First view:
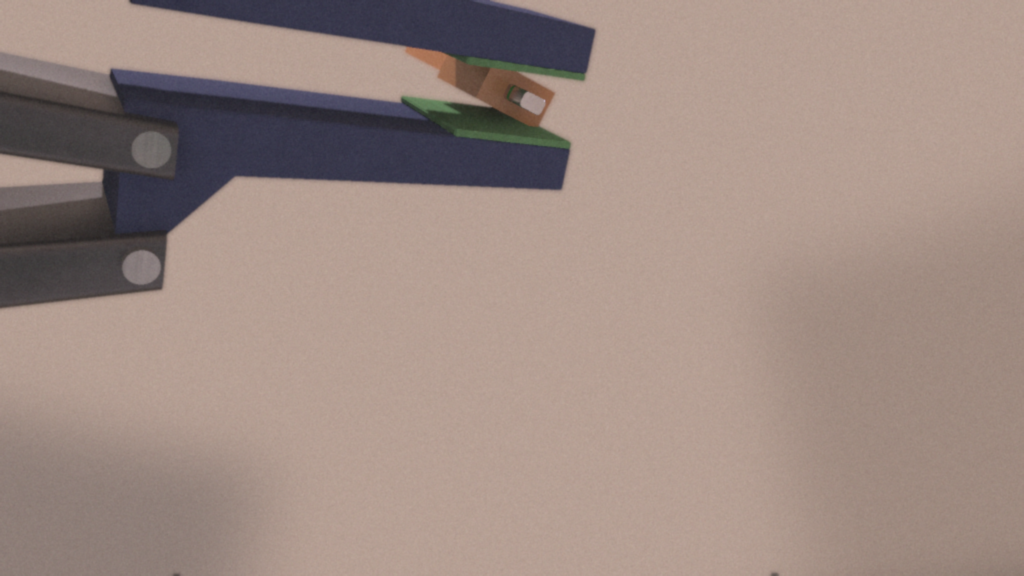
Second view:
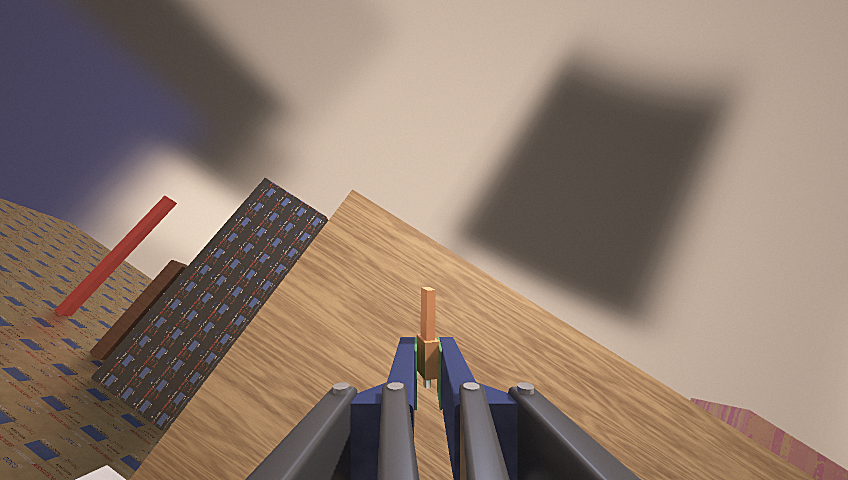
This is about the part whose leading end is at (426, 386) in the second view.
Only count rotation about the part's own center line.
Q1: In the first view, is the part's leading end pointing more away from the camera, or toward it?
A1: toward
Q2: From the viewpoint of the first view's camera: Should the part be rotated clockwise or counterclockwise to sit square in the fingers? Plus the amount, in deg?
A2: 17.9° counterclockwise
